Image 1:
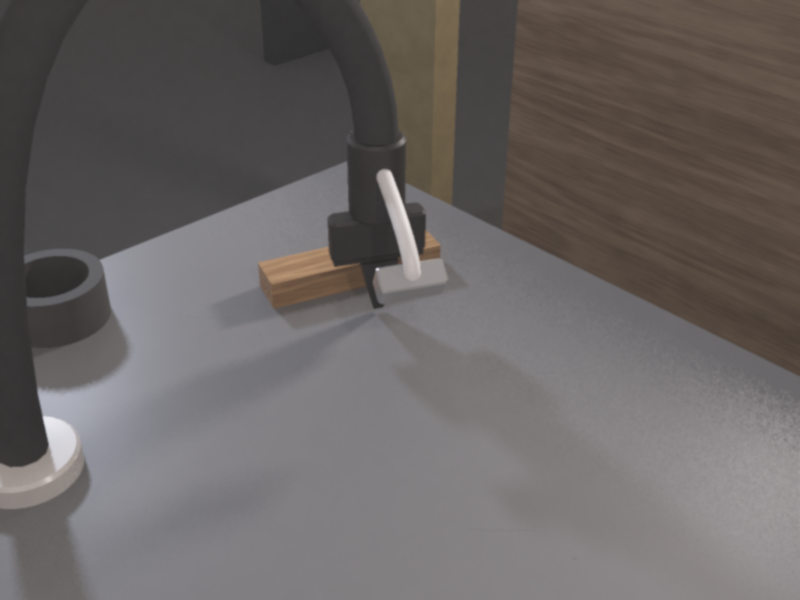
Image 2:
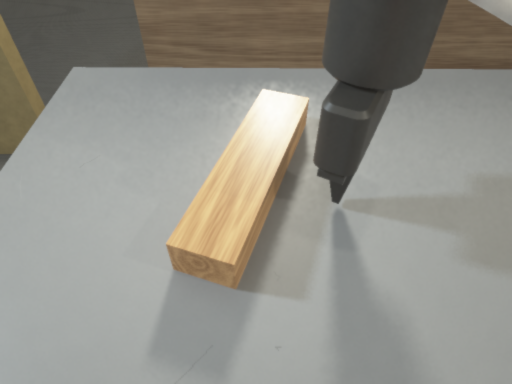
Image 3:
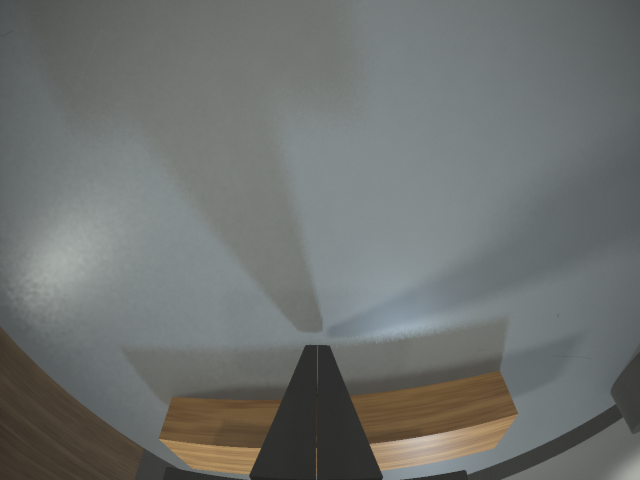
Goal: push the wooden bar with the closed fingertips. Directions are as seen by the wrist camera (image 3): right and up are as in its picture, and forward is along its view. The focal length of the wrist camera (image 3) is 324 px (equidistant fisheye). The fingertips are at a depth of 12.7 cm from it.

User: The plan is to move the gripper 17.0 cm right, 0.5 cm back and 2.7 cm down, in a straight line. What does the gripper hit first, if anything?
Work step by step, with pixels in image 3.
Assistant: Path of the gripper's tip: [317, 348] to [613, 363]
Height above the table: 0.5 cm to 2.2 cm
Nothing is in the way.
Answer: Nothing

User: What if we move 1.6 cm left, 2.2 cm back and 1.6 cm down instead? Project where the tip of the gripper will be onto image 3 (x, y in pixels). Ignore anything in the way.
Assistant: [271, 406]
